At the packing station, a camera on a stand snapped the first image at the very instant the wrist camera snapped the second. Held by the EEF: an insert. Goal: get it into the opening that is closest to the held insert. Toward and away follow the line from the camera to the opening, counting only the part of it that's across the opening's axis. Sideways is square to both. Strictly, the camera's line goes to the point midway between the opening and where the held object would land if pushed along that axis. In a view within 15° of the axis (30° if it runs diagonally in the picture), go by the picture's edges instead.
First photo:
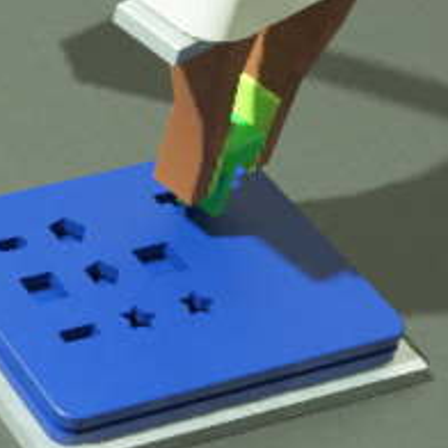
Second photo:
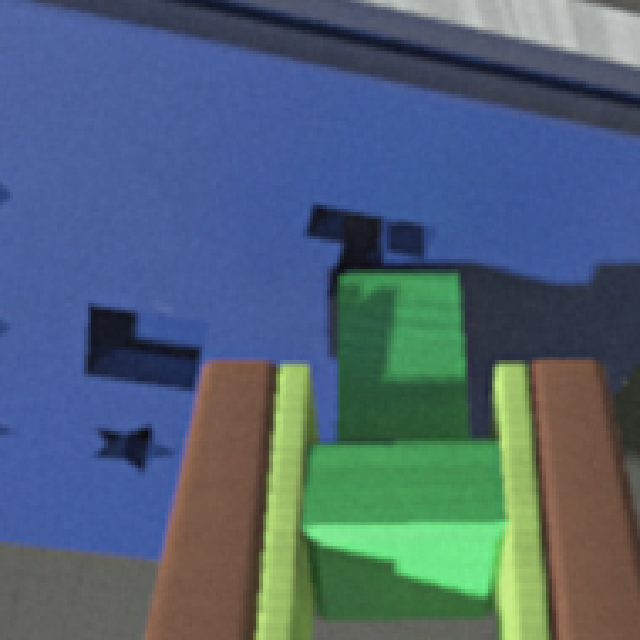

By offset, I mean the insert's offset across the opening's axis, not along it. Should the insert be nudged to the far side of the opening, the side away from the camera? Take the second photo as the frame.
No

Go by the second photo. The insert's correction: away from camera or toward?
Toward the camera.

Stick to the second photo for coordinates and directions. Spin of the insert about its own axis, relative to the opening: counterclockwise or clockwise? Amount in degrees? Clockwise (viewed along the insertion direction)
16° counterclockwise

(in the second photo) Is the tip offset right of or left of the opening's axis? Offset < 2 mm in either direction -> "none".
right

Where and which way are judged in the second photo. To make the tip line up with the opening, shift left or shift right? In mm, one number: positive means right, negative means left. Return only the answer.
-3.5
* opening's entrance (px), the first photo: (180, 204)
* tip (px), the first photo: (203, 204)
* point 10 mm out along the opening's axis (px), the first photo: (187, 177)
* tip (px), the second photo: (399, 313)
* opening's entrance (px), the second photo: (361, 259)
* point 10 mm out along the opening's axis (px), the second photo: (359, 343)
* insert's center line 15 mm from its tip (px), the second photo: (402, 446)
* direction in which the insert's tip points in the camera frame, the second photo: [-0.02, -0.78, 0.62]
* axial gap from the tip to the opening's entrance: 2.1 mm
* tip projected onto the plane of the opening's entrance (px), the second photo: (398, 296)
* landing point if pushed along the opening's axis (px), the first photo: (202, 210)

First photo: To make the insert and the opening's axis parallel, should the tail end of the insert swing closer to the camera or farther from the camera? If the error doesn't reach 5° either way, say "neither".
neither
